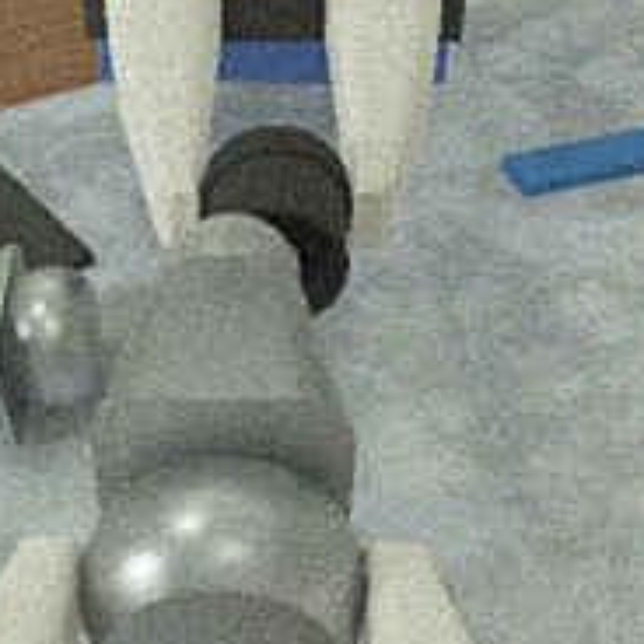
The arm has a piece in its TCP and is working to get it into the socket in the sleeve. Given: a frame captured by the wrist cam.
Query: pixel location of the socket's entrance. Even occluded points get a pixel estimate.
(275, 268)
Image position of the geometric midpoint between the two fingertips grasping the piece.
(223, 572)
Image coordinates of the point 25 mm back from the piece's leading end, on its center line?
(229, 381)
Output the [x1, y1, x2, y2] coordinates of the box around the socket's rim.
[212, 214, 339, 320]
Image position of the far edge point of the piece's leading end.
(233, 294)
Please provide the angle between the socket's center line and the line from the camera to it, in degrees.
34
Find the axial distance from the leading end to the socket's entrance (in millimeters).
5
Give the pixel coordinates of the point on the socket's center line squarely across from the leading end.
(275, 285)
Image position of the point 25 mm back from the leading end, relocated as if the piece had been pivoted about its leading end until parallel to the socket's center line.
(228, 359)
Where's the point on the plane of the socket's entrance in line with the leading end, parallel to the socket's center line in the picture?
(234, 238)
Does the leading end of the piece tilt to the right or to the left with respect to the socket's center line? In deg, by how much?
0°
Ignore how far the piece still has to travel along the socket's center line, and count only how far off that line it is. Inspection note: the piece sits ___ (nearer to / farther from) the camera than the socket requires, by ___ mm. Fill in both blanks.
Nearer to, 5 mm
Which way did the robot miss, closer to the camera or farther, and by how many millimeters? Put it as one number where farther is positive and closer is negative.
-5 mm
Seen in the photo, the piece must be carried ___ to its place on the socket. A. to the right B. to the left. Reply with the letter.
A
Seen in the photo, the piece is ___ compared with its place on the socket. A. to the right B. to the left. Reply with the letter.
B
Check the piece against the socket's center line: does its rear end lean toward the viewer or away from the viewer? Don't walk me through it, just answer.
away
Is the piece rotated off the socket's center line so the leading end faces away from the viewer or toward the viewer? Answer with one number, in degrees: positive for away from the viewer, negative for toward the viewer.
-9
